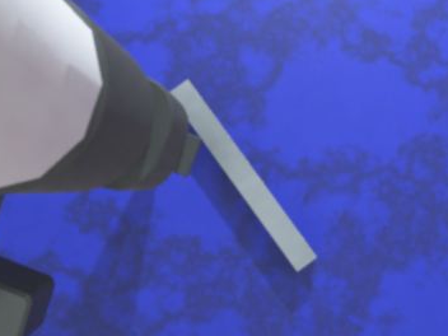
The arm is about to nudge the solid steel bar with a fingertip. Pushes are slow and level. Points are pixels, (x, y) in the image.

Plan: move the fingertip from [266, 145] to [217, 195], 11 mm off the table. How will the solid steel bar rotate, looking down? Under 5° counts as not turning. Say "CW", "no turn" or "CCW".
CCW
